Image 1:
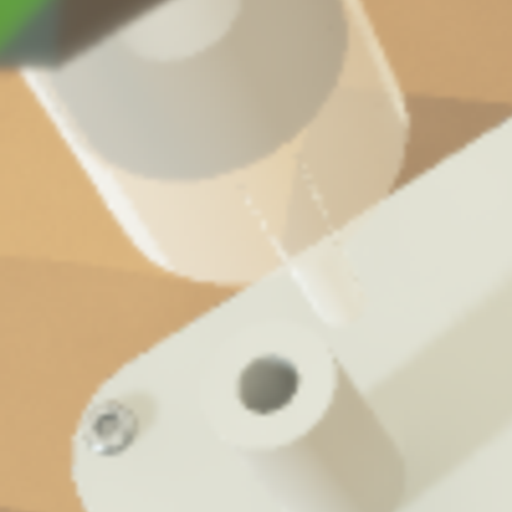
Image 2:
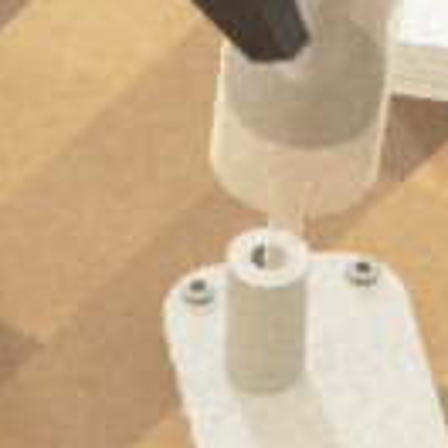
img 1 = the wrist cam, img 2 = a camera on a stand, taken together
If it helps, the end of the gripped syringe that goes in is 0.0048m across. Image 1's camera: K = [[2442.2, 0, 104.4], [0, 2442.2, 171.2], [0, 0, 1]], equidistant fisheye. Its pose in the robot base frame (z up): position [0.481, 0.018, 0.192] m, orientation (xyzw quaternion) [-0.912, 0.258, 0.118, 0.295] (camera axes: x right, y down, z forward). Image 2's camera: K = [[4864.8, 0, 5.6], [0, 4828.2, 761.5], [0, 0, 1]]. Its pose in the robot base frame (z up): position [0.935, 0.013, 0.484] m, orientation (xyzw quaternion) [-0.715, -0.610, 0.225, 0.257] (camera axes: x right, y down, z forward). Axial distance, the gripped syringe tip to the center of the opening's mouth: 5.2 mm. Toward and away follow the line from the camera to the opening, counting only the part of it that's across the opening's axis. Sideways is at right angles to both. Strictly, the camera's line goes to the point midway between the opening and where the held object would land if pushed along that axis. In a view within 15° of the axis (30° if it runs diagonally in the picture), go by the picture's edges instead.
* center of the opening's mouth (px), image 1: (268, 383)
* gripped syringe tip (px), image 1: (341, 304)
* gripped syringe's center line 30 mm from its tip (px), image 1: (221, 84)
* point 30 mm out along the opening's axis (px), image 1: (133, 209)
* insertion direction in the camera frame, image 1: [0.37, 0.48, 0.80]
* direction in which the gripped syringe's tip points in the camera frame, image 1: [0.35, 0.54, 0.77]
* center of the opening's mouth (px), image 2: (268, 256)
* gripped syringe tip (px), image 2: (277, 272)
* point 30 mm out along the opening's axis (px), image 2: (276, 92)
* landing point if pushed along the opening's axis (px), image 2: (276, 300)
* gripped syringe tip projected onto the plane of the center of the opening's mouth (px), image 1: (359, 332)

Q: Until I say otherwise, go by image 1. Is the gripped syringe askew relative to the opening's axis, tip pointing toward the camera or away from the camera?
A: toward

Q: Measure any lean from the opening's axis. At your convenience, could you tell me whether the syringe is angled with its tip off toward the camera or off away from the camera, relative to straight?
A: Toward

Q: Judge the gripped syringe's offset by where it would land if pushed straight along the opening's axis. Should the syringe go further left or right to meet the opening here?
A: left

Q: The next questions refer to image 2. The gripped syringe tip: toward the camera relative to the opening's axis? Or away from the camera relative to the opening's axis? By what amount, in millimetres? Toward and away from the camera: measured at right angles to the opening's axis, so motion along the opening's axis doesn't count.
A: toward, 8.3 mm

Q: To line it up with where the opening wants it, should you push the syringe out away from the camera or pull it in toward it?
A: Push out
